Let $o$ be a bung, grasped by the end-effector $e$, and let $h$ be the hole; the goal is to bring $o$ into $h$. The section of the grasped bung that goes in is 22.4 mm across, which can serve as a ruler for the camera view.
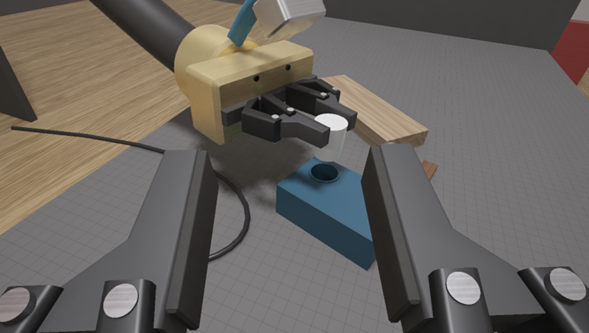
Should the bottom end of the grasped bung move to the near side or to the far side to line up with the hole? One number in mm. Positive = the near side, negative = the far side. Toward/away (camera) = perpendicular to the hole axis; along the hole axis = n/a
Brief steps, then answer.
Bottom at (326, 154), hole at (324, 171)
Gap along the axis ≈ 23.4 mm
Pushed straight in, it lands at (323, 177)
Its miss has a component of 5.7 px to the near side
Scale that way ≈ 0.77 px/mm
Offset = 5.7 / 0.77 = 7.4 mm
Answer: -7.4
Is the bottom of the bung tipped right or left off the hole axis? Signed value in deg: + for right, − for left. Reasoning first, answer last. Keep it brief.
Bottom at (326, 154)
20 mm back along its center line: (329, 131)
If it were straight, that would be at (329, 131)
The difference has a component of 0.2 px left
At about 1.39 px/mm, that's 0.2 / 1.39 = 0.1 mm
Its top leans asin(0.1 / 20) = 0° that way
Answer: 0
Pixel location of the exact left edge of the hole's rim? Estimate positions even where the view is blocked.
(310, 169)
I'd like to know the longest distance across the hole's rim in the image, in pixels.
27 px
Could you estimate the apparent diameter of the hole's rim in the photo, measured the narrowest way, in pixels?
17 px
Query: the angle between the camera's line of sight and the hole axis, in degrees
52 deg
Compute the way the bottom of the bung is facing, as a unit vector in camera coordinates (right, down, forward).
[-0.05, 0.79, 0.61]
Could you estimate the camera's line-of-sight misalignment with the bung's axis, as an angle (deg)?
56 deg
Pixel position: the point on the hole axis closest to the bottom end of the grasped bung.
(328, 148)
